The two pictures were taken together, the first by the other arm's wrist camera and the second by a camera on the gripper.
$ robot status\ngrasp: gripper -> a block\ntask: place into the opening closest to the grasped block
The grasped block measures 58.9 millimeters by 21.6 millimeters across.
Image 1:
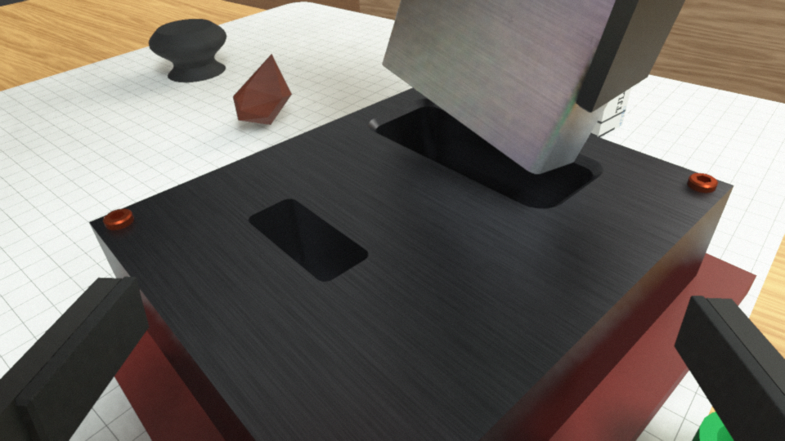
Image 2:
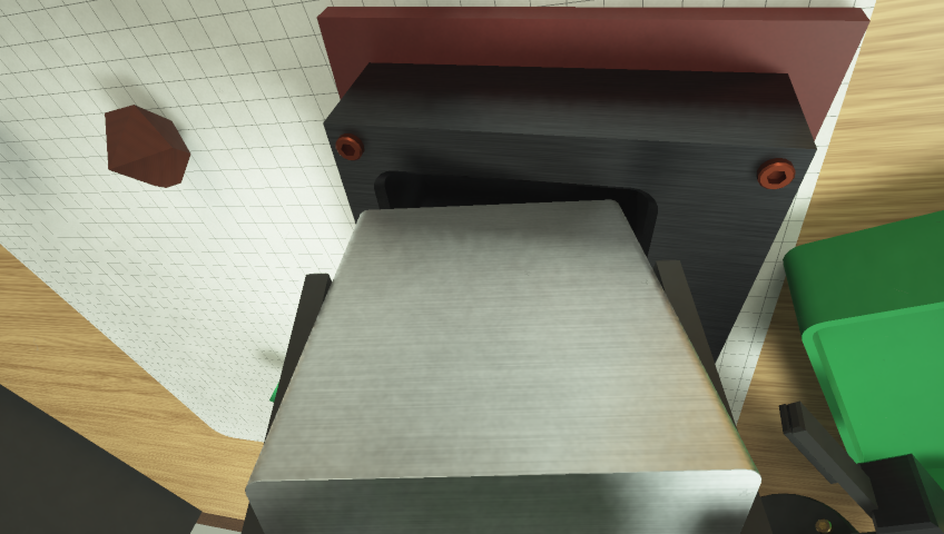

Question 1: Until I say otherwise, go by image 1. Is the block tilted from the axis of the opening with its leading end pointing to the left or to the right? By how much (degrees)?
Left, 19 deg
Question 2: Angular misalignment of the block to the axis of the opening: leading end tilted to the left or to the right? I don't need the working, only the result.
Left
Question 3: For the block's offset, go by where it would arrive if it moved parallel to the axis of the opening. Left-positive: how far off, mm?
1.2 mm
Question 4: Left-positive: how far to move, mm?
-1.2 mm
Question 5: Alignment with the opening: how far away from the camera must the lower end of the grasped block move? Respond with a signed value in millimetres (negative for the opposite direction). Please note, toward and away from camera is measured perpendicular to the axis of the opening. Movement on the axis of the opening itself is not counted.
-3.3
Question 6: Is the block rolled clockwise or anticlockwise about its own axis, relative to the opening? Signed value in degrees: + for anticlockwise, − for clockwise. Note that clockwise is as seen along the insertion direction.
0
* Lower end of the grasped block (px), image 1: [473, 109]
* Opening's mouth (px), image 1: [475, 143]
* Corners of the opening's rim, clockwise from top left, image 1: [368, 124], [428, 98], [601, 166], [543, 208]
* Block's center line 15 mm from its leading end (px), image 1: [494, 59]
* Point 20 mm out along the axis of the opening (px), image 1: [479, 76]
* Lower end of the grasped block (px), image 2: [489, 246]
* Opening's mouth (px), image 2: [509, 228]
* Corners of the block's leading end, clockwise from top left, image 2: [357, 210], [621, 199], [611, 279], [372, 288]
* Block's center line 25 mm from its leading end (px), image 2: [492, 311]
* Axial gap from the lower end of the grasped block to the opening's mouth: 8.9 mm
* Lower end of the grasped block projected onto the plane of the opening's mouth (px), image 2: [496, 221]
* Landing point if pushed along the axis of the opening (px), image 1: [471, 138]
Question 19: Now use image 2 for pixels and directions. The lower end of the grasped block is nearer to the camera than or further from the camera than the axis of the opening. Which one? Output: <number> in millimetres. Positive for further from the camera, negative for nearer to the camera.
-1.1
